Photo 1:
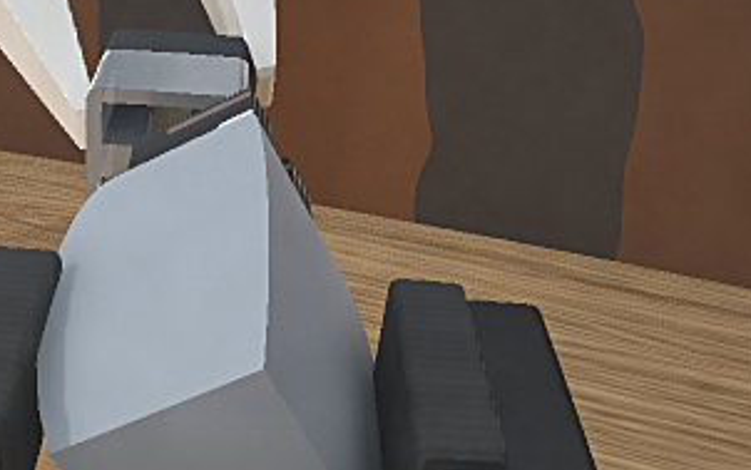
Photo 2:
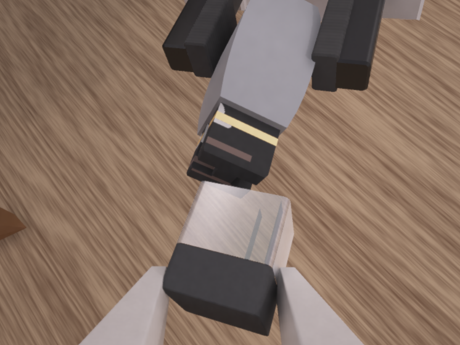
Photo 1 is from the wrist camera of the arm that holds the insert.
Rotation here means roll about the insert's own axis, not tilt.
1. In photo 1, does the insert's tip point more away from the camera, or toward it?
away
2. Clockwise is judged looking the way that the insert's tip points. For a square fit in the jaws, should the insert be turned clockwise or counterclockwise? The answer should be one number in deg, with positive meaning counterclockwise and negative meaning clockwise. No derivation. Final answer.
-31
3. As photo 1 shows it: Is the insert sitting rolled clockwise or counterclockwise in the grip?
counterclockwise
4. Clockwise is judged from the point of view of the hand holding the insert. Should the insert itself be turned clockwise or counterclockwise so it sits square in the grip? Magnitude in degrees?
31° clockwise
